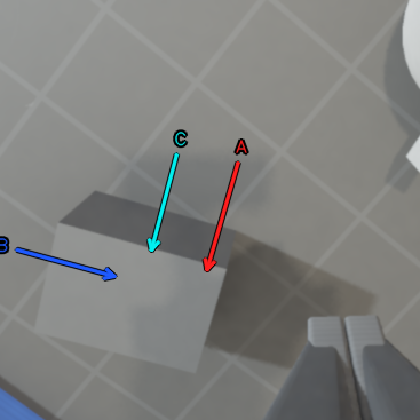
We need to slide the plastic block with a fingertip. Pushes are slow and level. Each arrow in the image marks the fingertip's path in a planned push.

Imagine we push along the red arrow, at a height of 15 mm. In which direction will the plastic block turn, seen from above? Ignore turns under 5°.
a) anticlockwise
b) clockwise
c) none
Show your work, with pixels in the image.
The push goes from [238, 163] to [207, 269].
In the image, it goes mostly down.
The center of mass is at [142, 277]. Projected to the push's height, it's at [147, 268].
The push's line passes right of the center of mass.
Pushing down, right of the center of mass, turns it clockwise.
Answer: b
